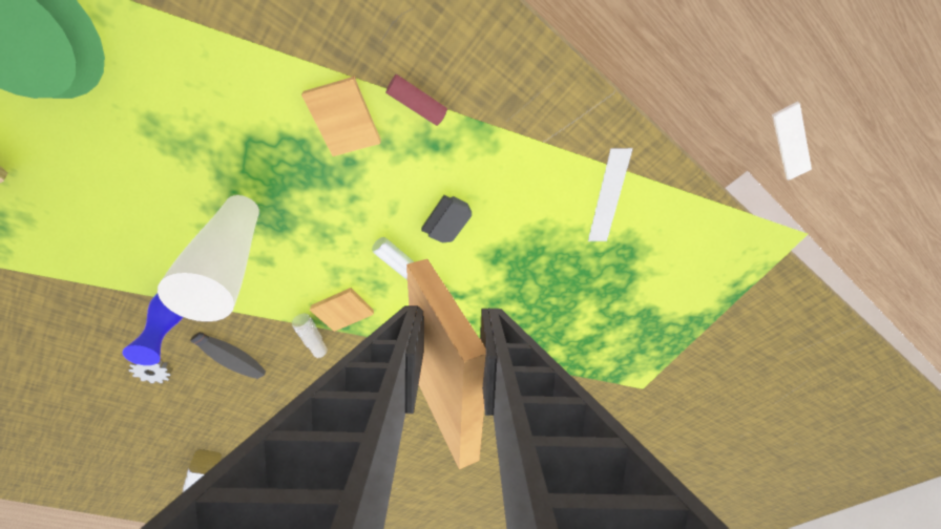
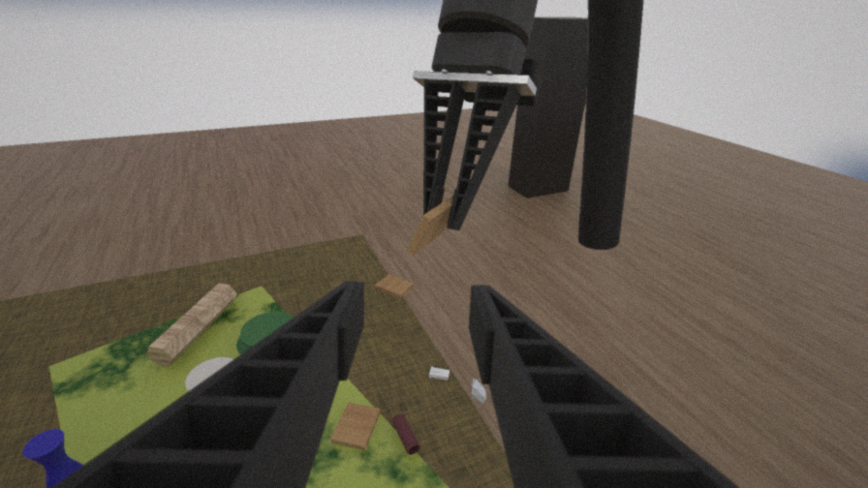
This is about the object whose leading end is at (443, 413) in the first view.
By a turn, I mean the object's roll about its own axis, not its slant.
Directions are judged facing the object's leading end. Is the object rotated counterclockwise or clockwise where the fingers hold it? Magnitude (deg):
Clockwise, 26°
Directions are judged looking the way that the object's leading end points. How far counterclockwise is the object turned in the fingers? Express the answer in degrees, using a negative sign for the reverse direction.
26
